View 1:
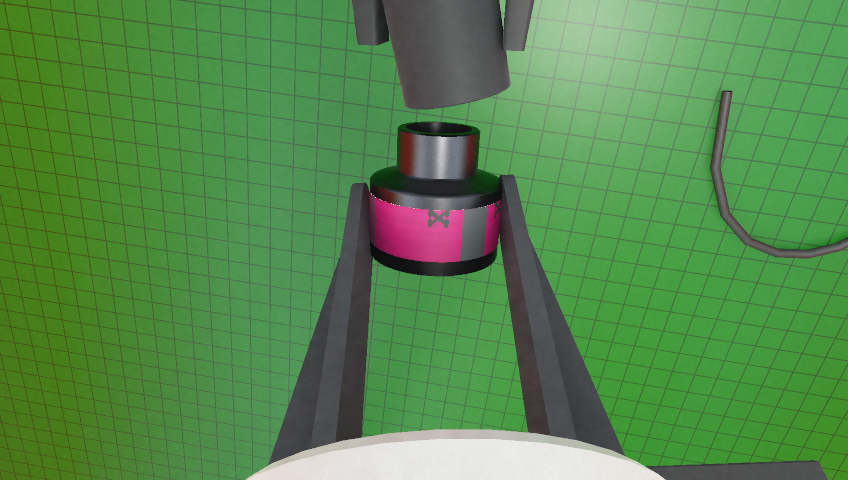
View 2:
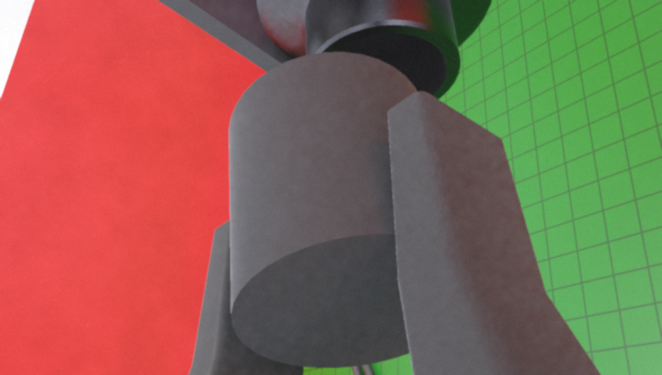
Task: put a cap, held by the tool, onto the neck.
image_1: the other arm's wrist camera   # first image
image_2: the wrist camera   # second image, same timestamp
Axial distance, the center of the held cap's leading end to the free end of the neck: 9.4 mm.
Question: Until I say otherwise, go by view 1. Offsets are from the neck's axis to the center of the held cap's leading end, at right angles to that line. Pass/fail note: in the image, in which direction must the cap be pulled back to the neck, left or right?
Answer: Left

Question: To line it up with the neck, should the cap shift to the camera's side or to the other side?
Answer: the other side

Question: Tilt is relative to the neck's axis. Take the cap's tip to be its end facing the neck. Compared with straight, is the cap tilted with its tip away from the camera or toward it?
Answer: It's tilted with its tip away from the camera.

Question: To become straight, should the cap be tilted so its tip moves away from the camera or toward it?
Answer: It should be tilted so its tip moves toward the camera.

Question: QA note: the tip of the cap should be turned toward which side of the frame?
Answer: Left

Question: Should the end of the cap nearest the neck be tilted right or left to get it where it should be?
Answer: left
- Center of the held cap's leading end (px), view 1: [457, 95]
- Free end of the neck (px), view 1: [438, 127]
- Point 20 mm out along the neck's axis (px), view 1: [442, 48]
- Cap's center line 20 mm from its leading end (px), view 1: [442, 10]
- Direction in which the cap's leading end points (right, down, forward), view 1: [0.20, 0.90, 0.40]
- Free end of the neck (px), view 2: [383, 77]
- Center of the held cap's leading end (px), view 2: [327, 132]
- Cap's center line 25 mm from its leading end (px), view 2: [354, 287]
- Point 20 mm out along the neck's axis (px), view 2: [397, 200]
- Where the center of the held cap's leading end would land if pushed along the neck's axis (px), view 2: [324, 77]
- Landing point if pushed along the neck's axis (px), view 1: [455, 133]
